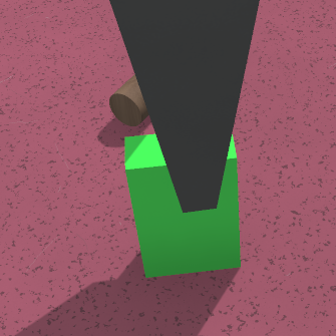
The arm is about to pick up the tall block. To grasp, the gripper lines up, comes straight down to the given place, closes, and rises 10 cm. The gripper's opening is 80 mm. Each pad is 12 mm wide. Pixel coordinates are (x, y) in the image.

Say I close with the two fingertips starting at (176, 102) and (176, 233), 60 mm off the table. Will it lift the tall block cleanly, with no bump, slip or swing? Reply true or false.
true
